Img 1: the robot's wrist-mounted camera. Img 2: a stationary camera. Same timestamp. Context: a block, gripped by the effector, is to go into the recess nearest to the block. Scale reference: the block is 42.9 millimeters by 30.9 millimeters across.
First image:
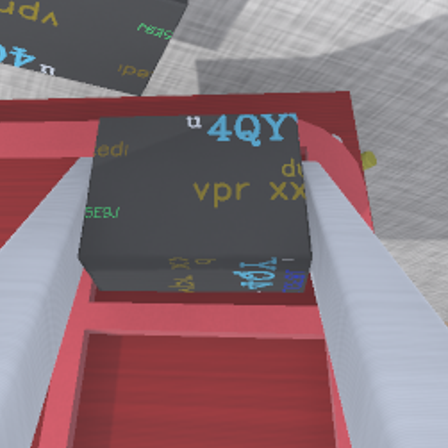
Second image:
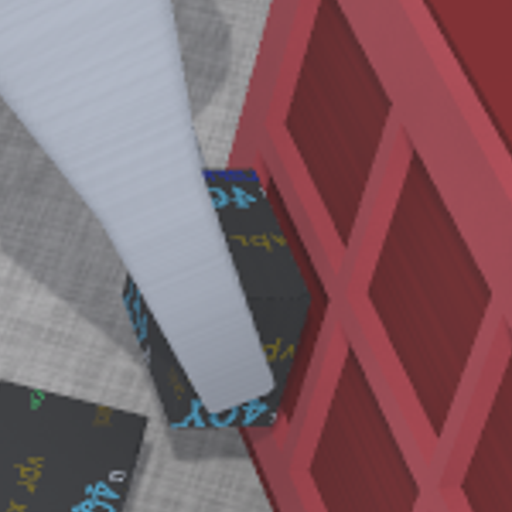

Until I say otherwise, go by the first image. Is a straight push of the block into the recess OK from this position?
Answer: Yes. It's lined up and straight, so push it straight in.
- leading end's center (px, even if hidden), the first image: [201, 221]
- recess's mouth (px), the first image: [205, 218]
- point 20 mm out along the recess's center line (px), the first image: [197, 178]
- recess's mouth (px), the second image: [269, 299]
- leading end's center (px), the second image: [264, 296]
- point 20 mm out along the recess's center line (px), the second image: [171, 303]
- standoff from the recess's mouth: 1.6 mm
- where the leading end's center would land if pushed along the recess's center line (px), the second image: [272, 296]
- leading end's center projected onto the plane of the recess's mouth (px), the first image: [202, 224]
